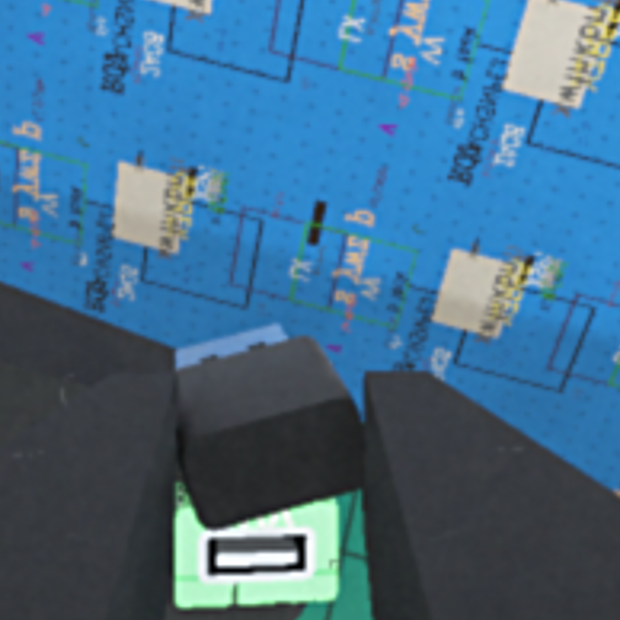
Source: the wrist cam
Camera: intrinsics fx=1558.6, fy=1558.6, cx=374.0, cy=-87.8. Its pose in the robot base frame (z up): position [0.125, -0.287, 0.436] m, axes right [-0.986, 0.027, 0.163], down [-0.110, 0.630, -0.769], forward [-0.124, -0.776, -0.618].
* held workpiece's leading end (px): (230, 356)
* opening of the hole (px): (256, 554)
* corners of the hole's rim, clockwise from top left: (206, 537), (307, 533), (307, 571), (205, 576)
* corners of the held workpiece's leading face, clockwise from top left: (172, 350), (279, 322), (286, 361), (180, 390)
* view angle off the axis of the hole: 24.6°
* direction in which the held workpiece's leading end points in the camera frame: [-0.23, -0.04, 0.97]
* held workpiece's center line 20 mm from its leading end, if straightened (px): (235, 421)
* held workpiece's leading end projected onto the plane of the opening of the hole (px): (226, 312)

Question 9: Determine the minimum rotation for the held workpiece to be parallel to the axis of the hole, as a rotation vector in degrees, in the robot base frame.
[-1, 4, -5]

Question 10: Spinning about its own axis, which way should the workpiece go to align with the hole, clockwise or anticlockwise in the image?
It should go clockwise.

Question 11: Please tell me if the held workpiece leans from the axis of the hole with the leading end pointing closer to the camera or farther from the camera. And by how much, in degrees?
0.7° closer

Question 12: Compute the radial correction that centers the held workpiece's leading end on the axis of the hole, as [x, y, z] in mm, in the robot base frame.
[-7.0, 17.7, -23.3]

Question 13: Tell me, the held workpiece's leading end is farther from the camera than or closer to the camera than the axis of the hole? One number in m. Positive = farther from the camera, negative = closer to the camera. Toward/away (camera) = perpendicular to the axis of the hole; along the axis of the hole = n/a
-0.0301

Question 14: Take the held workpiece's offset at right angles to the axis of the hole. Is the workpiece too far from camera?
No

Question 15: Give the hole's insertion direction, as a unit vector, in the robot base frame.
[0.00, -0.80, -0.60]

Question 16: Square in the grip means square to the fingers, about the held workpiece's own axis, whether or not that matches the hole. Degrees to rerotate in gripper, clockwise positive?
+11.5°

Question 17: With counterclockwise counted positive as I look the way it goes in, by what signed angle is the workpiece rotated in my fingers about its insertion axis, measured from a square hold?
11.5°

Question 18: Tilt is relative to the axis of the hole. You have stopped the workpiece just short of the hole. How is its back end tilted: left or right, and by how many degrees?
Right, 6.4°

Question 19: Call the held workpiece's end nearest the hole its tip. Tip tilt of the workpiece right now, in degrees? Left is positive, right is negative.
+6.4°
